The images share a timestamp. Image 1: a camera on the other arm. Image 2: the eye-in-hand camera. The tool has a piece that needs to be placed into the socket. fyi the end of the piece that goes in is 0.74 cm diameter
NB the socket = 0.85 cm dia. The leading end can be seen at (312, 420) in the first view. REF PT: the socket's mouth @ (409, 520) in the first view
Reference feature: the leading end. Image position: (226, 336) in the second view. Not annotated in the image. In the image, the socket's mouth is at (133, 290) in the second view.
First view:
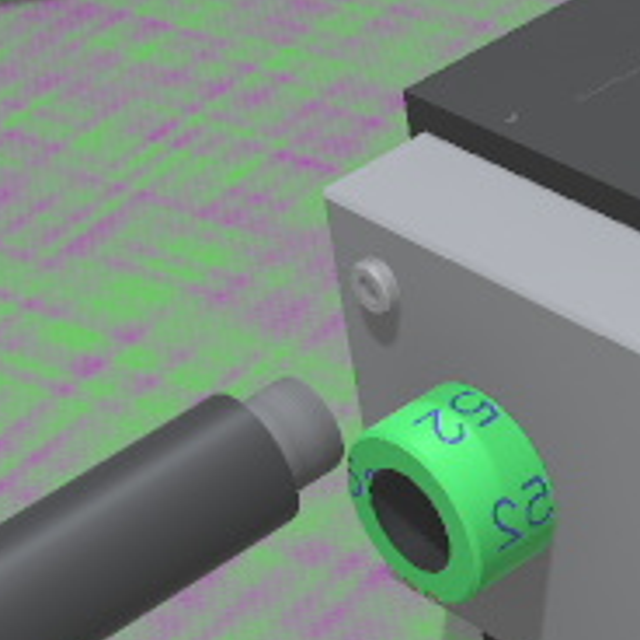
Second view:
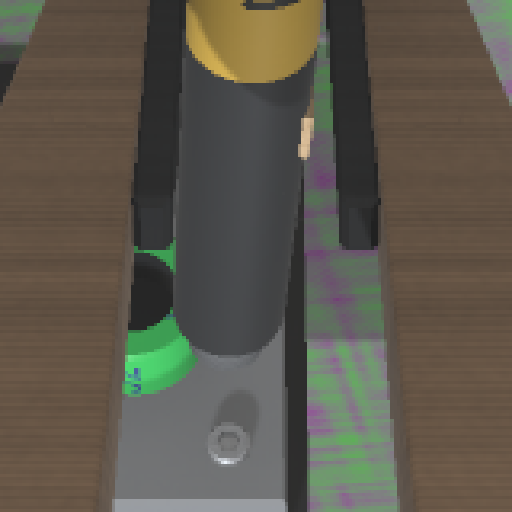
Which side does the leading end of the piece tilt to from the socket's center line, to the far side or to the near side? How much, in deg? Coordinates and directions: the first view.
near side, 4°
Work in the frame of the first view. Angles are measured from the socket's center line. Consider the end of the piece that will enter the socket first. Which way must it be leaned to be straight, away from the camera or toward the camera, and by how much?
Away from the camera, 4°
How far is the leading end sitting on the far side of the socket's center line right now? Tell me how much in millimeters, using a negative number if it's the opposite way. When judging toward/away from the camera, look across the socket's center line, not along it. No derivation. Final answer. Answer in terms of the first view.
+3.5
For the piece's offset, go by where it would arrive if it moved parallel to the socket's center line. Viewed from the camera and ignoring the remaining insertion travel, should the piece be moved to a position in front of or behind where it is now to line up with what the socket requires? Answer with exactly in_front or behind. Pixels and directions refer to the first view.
in_front
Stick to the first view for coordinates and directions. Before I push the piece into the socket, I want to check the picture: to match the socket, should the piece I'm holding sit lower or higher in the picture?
lower
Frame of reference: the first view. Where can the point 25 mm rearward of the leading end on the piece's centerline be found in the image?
(28, 597)
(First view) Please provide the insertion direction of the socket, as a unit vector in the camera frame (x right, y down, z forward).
[0.68, -0.53, 0.51]
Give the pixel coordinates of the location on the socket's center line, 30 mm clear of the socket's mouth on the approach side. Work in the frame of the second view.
(116, 122)
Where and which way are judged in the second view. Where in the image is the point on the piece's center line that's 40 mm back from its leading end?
(247, 81)
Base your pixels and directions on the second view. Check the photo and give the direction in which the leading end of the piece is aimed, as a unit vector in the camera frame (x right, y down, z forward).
[-0.05, 0.69, 0.72]
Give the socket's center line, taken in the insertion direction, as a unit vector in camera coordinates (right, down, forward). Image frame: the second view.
[0.00, 0.65, 0.76]
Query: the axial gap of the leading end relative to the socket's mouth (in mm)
0.4 mm
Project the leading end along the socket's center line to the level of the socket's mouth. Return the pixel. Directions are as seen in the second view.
(226, 338)
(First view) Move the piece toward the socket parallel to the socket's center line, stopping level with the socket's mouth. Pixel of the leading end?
(317, 417)
